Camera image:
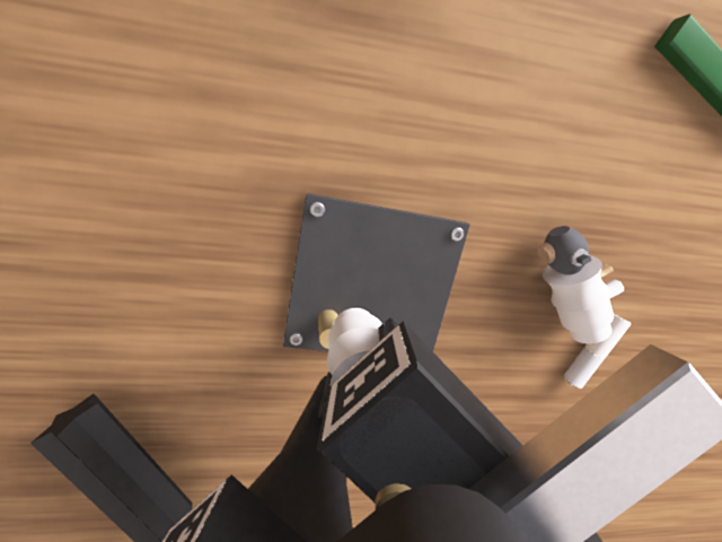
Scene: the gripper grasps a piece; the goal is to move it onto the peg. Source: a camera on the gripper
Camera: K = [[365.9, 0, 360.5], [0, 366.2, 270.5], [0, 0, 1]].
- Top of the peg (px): [330, 338]
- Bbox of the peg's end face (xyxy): [319, 328, 342, 348]
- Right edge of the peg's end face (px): [342, 336]
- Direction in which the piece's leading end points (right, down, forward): [-0.14, -0.32, 0.94]
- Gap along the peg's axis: 1.6 mm
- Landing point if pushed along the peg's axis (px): [353, 325]
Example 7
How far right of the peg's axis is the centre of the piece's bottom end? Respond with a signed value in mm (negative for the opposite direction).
+10.4
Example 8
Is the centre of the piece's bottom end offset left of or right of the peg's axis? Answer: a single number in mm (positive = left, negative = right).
-10.4
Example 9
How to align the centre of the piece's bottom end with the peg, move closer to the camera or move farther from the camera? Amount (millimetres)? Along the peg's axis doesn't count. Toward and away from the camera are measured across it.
3.8 mm farther
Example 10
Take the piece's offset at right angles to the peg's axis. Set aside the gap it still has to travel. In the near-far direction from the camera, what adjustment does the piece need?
Move it farther from the camera.
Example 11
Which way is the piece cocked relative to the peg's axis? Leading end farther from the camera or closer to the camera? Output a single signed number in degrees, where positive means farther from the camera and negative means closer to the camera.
0
